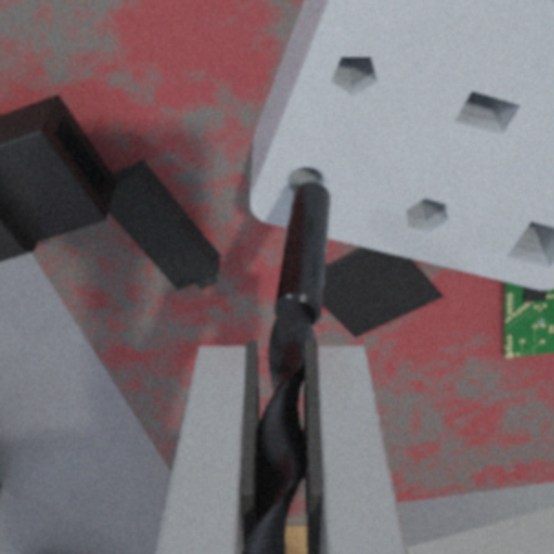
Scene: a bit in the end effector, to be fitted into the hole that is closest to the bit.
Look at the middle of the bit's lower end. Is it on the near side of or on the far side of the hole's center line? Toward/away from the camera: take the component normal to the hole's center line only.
Near side

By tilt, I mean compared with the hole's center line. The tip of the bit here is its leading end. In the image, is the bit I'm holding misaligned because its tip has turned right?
Yes

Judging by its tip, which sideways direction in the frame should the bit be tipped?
Left

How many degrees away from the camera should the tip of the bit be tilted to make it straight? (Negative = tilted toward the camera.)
-5°
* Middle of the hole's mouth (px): (306, 184)
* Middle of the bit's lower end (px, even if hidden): (311, 195)
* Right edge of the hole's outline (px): (324, 183)
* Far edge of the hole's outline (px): (306, 198)
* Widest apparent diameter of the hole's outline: 37 px
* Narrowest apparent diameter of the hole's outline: 29 px
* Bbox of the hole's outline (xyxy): [287, 169, 324, 198]
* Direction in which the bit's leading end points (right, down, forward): [0.10, -0.53, 0.84]
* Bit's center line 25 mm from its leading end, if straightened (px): (316, 289)
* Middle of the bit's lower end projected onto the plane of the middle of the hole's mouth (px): (310, 164)
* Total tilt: 8 deg
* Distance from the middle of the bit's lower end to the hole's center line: 6 mm
